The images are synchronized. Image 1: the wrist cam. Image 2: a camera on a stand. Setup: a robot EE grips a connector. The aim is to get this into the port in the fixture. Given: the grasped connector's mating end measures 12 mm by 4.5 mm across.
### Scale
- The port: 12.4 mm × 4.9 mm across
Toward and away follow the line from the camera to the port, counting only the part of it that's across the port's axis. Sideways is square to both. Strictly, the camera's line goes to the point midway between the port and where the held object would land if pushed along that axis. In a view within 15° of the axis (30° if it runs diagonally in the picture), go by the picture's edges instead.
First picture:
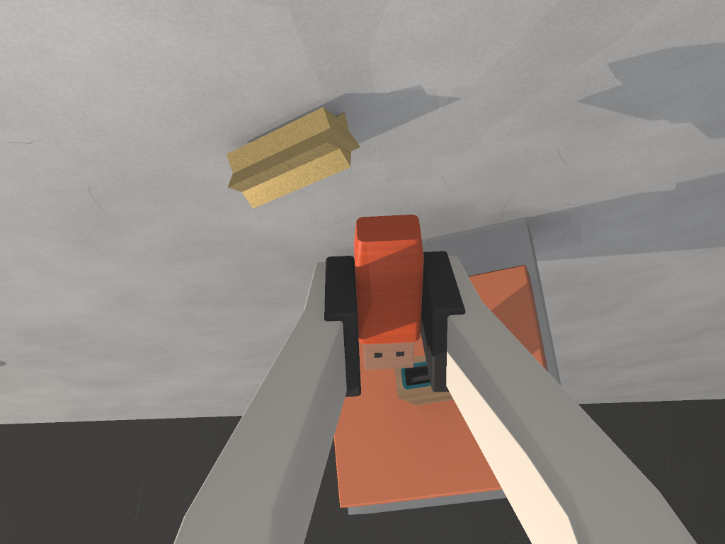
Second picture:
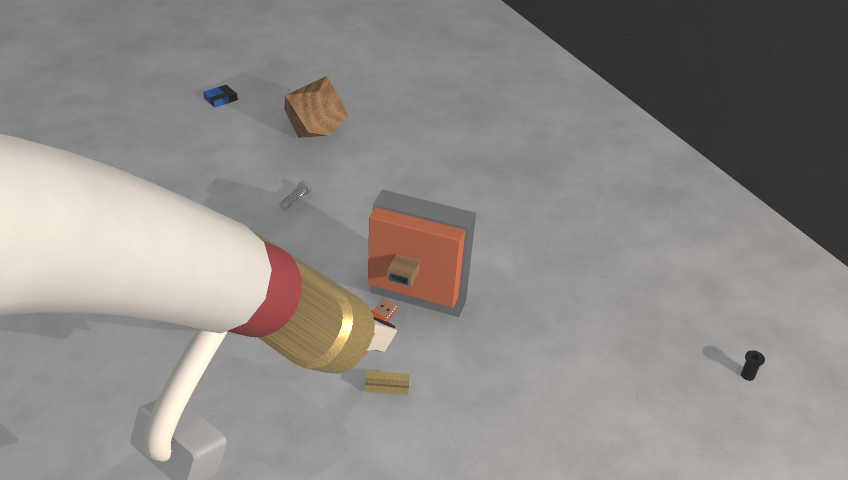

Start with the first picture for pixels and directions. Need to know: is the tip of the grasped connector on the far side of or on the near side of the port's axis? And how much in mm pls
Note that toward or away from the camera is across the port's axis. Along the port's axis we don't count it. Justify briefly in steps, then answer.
The first picture: tip at [388, 362], port at [426, 373]
The second picture: tip at [390, 302], port at [398, 279]
Let g be the gap along the axis, d the offset away from the first picture's camera, and s the offset downward in the first picture
s ≈ 2.6 mm
In the first picture it looks 9.4 mm out along the axis: 0.29 g + 0.96 d - 0.02 s = 9.4
In the second picture it looks 16.8 mm out along the axis: 0.71 g + 0.25 d - 0.66 s = 16.8
Solving: g = 25.3 mm, d = 2.2 mm
=> Far side, 2.2 mm
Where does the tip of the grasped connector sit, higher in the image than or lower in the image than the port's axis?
Lower
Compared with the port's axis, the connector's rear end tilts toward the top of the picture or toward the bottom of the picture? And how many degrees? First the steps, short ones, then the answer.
Tip at [388, 362]
30 mm back along its center line: [388, 275]
If it were straight, that would be at [346, 337]
The difference has a component of 75.2 px toward the top of the picture
At about 4.67 px/mm, that's 75.2 / 4.67 = 16.1 mm
Its rear end leans asin(16.1 / 30) = 32° that way, so its tip points toward the bottom of the picture
=> Up, 32°
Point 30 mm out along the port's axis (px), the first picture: [396, 354]
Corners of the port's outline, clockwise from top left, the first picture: [404, 368], [447, 361], [449, 379], [406, 386]
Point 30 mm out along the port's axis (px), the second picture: [383, 306]
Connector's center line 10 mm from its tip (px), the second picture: [382, 314]
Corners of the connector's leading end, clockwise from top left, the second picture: [383, 297], [397, 305], [398, 308], [384, 299]
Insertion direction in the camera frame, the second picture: [0.32, -0.59, 0.74]
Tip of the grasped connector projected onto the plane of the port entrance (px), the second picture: [403, 279]
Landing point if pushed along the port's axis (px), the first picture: [415, 377]
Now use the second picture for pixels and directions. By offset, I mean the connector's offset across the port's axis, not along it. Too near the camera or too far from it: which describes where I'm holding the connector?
Too near the camera.
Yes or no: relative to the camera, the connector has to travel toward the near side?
No
